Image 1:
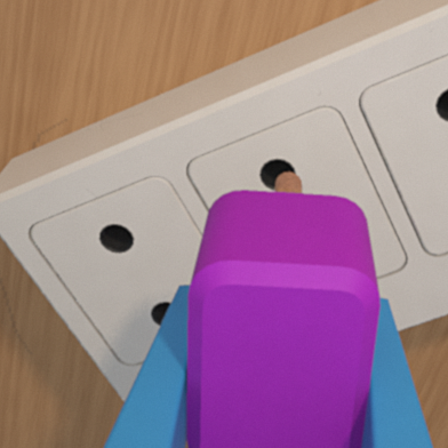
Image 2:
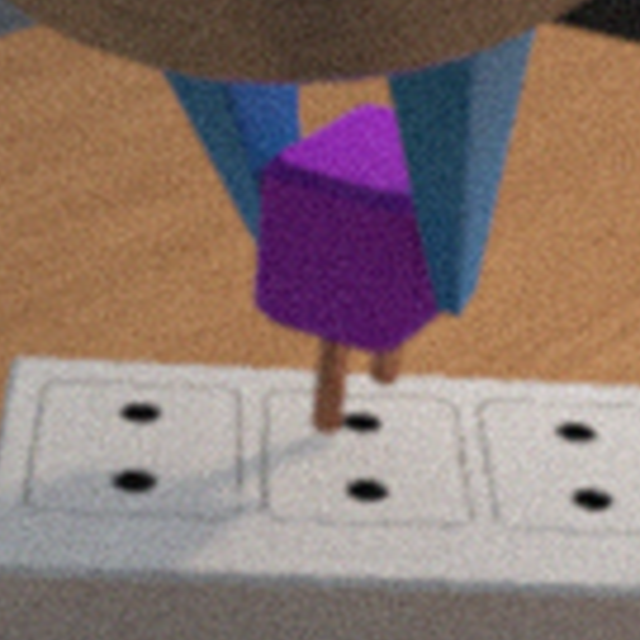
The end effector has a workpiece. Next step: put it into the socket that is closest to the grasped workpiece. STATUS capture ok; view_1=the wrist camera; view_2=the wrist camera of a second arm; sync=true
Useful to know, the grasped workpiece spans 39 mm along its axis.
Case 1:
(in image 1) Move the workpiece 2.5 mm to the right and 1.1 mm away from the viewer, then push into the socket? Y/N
No. Tilt the workpiece's rear end 3° away from the viewer, pivoting on its tip. Roll it 28° anticlockwise, as seen from its rear end. Then make that move, and push it straight in.
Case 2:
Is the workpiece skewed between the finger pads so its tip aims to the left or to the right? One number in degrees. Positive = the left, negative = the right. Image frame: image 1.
1
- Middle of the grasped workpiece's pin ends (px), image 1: (285, 233)
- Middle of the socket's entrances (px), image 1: (300, 217)
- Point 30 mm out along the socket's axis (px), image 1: (297, 324)
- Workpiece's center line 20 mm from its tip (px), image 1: (282, 299)
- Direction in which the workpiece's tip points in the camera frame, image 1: [-0.01, -0.41, 0.91]
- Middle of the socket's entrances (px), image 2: (364, 455)
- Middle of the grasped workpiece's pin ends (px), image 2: (355, 404)
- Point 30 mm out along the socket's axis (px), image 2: (379, 269)
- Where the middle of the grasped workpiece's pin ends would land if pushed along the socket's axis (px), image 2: (351, 447)
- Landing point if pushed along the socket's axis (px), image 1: (286, 211)
